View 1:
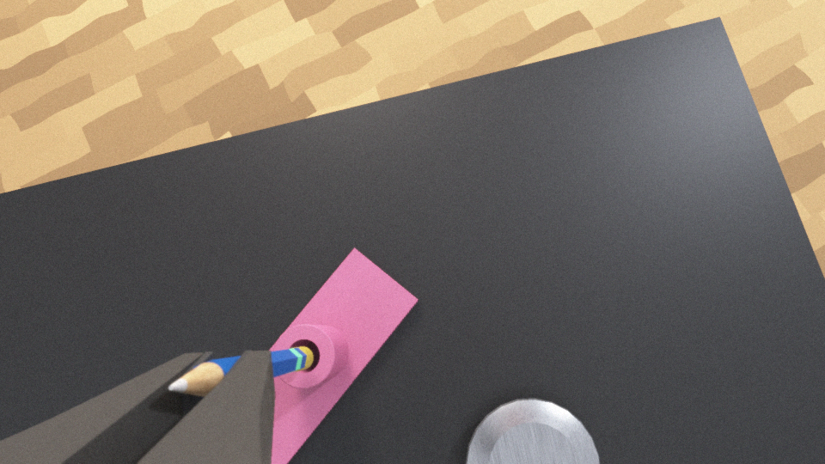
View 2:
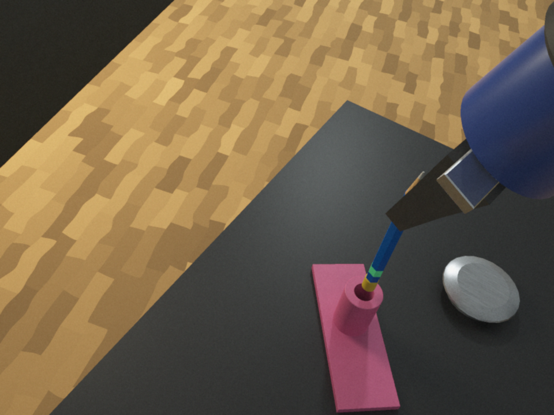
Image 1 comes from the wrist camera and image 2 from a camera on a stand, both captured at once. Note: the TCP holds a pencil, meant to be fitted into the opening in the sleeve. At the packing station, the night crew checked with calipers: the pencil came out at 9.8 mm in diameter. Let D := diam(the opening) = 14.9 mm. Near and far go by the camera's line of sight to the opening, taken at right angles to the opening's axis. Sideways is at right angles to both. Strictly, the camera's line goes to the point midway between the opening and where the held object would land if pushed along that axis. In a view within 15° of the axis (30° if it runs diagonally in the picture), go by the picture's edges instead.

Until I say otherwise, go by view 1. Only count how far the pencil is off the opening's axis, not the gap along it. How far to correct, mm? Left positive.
1.3 mm
